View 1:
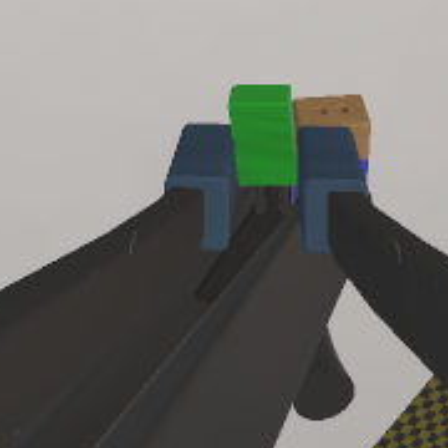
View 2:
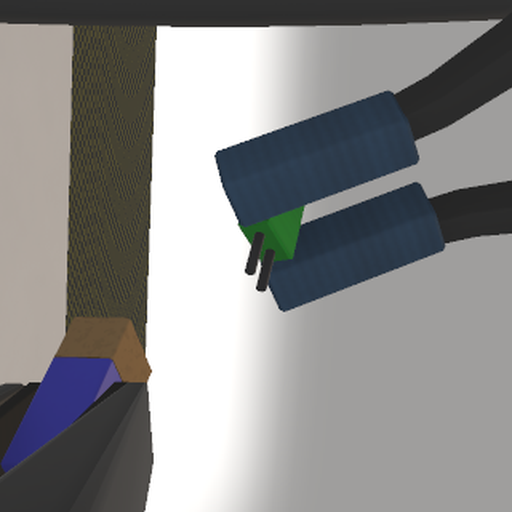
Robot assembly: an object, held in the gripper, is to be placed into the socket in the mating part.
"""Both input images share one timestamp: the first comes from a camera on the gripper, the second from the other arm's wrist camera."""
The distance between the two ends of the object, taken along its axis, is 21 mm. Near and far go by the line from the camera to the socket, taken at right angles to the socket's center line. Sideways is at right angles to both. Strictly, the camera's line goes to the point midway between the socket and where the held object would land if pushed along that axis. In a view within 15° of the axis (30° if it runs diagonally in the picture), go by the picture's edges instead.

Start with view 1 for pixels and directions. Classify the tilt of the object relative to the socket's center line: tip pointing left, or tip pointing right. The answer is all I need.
right
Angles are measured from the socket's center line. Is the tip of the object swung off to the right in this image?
Yes.
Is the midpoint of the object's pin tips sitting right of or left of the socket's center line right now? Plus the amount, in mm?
left, 8.3 mm
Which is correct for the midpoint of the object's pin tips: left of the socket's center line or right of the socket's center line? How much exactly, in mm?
left, 8.3 mm
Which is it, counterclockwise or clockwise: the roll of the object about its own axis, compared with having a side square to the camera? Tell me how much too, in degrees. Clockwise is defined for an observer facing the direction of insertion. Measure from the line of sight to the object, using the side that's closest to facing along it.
Can't tell exactly from this view: somewhere between 30.0° clockwise and 1.0° counterclockwise. A closer look or another angle would help.
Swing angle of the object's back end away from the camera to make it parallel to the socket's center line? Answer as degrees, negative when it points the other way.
-0.3
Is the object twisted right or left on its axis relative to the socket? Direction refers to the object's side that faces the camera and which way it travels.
left
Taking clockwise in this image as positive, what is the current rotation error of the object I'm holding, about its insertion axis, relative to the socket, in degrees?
+11.2°
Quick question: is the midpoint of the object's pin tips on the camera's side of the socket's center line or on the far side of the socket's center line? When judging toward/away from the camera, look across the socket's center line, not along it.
camera's side
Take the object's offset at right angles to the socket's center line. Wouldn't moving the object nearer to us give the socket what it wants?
No
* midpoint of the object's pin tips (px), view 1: (273, 210)
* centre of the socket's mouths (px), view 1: (331, 109)
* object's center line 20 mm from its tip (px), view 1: (259, 97)
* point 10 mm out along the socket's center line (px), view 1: (333, 59)
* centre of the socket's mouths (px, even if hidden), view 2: (114, 343)
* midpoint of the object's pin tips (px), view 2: (255, 280)
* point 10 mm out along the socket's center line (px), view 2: (137, 291)
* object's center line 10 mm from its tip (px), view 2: (270, 223)
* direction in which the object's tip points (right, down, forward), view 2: [-0.04, 0.74, -0.67]
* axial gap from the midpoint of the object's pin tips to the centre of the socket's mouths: 0.7 mm
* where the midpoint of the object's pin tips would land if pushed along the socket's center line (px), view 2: (254, 284)
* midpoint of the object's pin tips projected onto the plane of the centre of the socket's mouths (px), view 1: (273, 213)
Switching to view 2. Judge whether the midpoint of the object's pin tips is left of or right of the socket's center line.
right
